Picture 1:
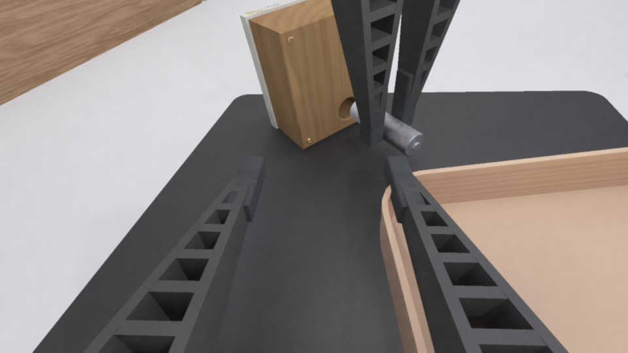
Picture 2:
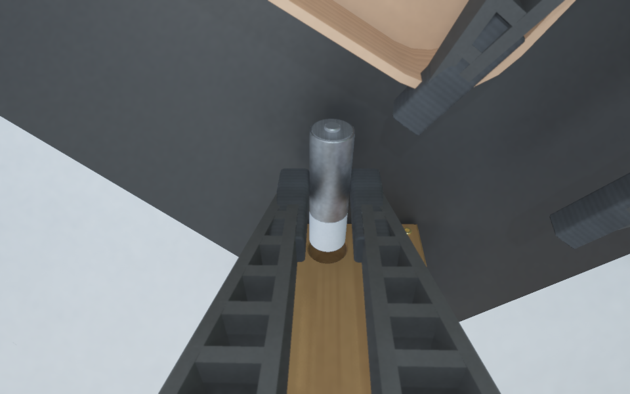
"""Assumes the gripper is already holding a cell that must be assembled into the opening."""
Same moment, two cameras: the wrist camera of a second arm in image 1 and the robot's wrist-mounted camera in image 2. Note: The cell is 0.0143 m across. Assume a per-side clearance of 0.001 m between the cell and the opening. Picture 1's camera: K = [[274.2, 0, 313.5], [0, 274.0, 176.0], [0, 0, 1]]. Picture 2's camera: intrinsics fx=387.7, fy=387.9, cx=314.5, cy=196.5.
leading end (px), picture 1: (358, 108)
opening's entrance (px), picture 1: (348, 108)
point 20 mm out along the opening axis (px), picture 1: (367, 120)
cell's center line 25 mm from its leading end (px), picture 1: (383, 125)
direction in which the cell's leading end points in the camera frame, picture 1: [-0.52, -0.56, 0.64]
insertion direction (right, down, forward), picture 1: [-0.55, -0.54, 0.64]
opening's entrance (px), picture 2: (327, 247)
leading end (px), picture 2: (327, 238)
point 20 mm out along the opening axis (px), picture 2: (327, 213)
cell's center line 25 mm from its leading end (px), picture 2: (329, 190)
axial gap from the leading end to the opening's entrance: 10.7 mm
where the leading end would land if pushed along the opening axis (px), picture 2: (327, 256)
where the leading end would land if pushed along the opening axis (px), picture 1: (348, 102)

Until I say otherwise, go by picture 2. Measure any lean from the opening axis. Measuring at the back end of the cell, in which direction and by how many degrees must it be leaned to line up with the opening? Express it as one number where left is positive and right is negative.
+2°

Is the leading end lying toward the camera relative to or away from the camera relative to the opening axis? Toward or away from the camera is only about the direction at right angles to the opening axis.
toward

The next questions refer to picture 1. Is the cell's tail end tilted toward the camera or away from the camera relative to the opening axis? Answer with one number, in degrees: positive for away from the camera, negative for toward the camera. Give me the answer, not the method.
-1
